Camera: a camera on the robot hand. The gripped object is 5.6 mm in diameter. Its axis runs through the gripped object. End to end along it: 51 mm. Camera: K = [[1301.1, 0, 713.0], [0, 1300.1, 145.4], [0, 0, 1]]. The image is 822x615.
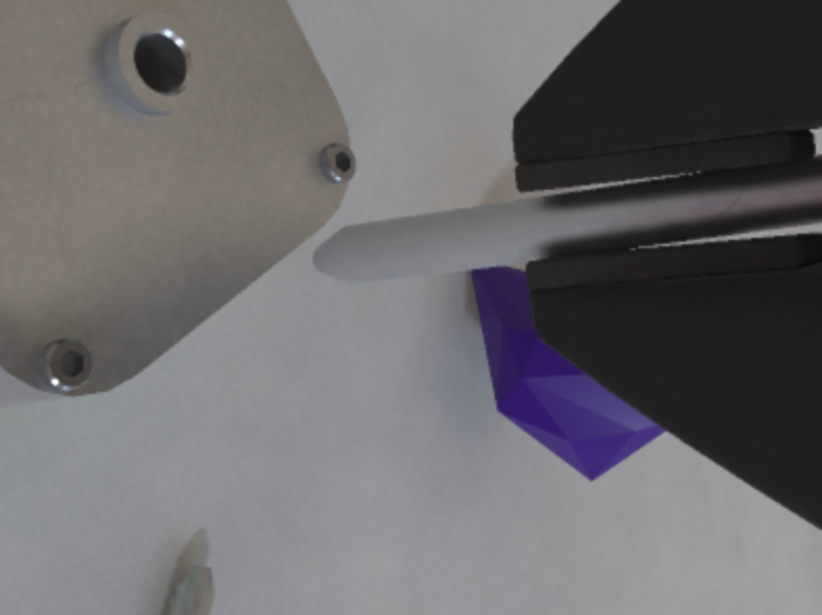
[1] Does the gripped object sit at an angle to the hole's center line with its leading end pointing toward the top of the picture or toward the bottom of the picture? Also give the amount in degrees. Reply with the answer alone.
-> 4° up
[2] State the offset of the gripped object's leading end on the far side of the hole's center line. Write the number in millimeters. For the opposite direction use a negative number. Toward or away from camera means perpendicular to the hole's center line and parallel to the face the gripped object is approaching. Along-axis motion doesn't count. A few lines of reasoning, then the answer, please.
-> Leading end at (321, 259), hole at (163, 61)
Gap along the axis ≈ 23.7 mm
Pushed straight in, it lands at (156, 293)
Its miss has a component of 76.3 px nearer to the camera
Scale that way ≈ 7.98 px/mm
Offset = 76.3 / 7.98 = 9.6 mm
=> -9.6
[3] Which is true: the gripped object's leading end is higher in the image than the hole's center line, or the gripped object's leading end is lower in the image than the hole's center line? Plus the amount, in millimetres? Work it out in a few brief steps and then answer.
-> Leading end at (321, 259), hole at (163, 61)
Gap along the axis ≈ 23.7 mm
Pushed straight in, it lands at (156, 293)
Its miss has a component of 221.7 px toward the bottom of the picture
Scale that way ≈ 9.55 px/mm
Offset = 221.7 / 9.55 = 23.2 mm
=> 23.2 mm lower
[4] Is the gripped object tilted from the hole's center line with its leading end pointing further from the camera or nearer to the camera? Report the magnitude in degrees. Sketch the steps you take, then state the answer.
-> If it were straight, the gripped object would be seen about 44° from end-on
It's seen about 53° from end-on
Its rear end leans 53 - 44 = 9° further from the camera, so its leading end points nearer to the camera
=> 9° nearer
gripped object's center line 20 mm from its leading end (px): (508, 233)
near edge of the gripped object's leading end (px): (313, 263)
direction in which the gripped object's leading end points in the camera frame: [-0.93, 0.15, 0.33]
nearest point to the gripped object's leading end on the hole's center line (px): (322, 9)
